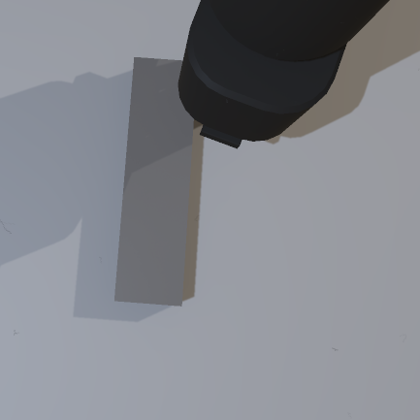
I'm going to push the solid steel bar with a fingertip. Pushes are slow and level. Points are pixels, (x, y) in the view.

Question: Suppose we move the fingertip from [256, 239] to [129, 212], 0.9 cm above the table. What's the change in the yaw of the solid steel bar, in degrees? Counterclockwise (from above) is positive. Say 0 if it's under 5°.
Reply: -29
